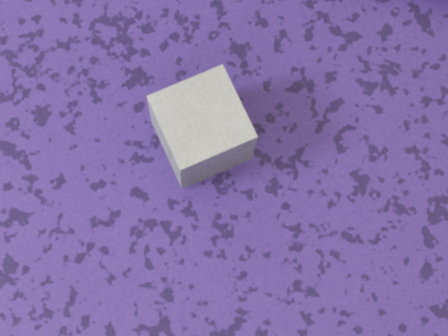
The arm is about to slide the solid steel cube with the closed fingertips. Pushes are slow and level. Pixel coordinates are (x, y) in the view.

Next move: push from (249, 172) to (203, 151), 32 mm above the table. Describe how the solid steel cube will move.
It slides, and turns clockwise by about 20° (seen from above).
